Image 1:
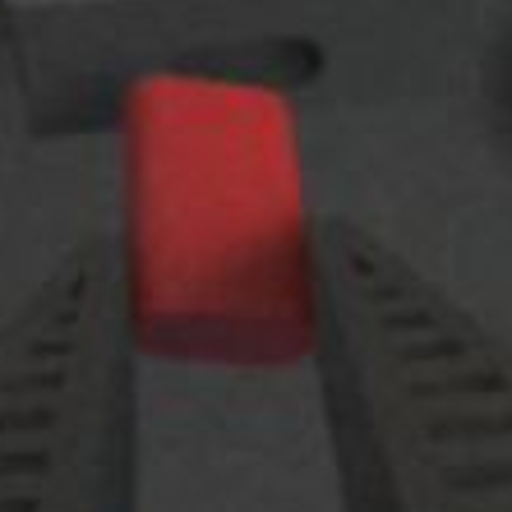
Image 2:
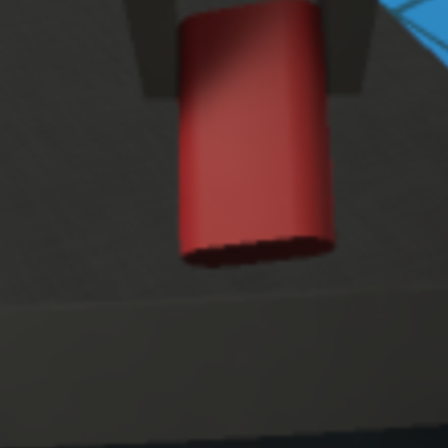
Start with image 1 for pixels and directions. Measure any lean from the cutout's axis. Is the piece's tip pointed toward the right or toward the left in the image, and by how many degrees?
Toward the right, 1.7°
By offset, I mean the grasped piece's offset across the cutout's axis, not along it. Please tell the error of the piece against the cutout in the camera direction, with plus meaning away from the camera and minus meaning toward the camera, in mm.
-3.1 mm
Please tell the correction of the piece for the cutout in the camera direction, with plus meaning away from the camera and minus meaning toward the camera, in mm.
+3.1 mm
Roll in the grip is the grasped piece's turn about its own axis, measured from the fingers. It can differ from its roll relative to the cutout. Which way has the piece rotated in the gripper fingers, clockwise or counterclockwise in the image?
Clockwise
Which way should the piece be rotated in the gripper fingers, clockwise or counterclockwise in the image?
Counterclockwise
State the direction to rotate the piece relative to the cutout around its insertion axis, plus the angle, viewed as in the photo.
counterclockwise, 17.7°
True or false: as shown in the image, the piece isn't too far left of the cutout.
False
